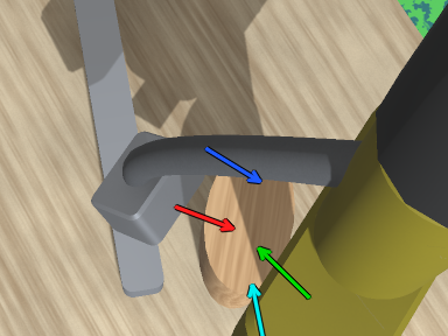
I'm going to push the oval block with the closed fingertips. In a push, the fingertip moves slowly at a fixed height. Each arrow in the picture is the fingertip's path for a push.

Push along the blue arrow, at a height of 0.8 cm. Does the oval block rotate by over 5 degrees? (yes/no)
yes
